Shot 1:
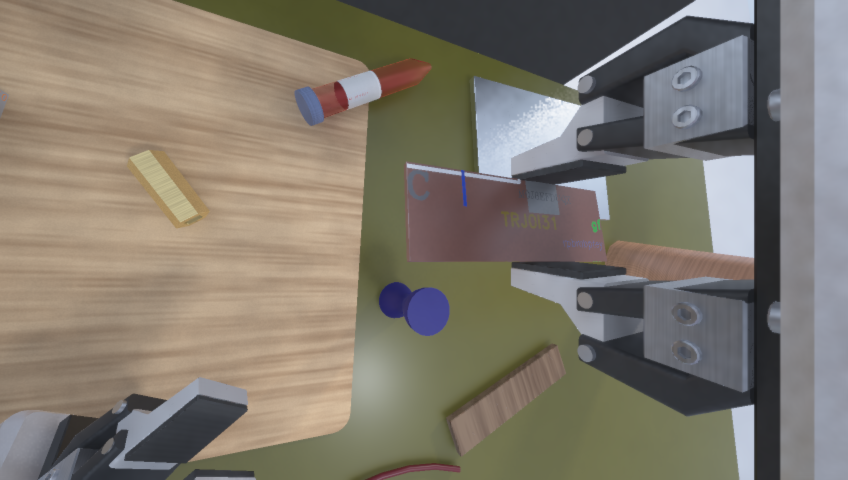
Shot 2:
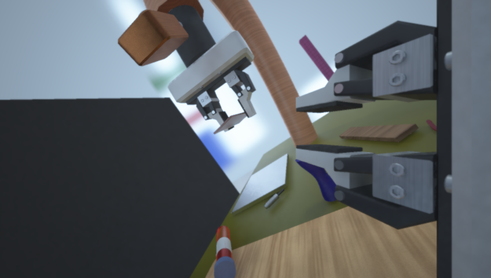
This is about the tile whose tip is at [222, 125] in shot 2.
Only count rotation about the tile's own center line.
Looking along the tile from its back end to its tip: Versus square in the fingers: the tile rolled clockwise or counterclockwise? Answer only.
clockwise

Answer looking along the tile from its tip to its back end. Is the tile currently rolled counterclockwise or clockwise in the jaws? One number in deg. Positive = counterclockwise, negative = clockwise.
11
